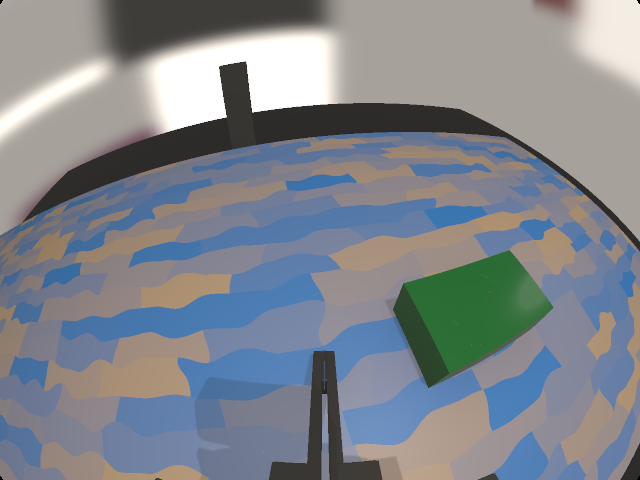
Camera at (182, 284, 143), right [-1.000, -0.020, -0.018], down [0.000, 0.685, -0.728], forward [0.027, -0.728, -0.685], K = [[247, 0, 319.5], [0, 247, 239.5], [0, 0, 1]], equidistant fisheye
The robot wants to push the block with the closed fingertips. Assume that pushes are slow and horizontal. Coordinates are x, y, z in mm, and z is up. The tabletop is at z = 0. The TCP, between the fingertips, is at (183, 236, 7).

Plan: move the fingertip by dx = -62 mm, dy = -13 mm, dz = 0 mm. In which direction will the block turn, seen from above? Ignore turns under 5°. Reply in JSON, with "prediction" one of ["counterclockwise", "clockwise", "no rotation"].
{"prediction": "no rotation"}

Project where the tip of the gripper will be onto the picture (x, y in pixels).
(424, 332)

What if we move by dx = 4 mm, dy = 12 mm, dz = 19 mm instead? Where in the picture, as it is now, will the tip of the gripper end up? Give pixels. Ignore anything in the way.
(315, 366)
